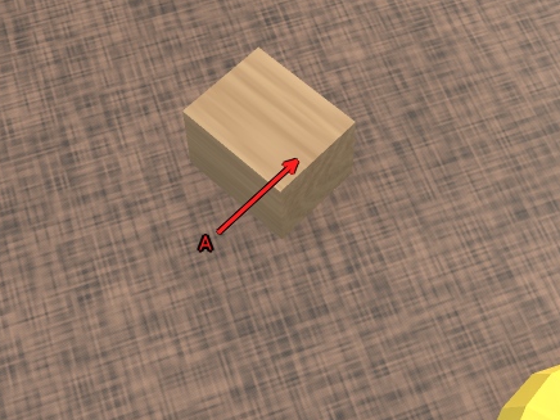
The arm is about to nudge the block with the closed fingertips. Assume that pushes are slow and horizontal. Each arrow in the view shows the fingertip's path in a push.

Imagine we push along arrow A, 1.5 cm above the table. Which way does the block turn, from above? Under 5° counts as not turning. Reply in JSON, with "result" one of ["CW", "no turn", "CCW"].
{"result": "CCW"}
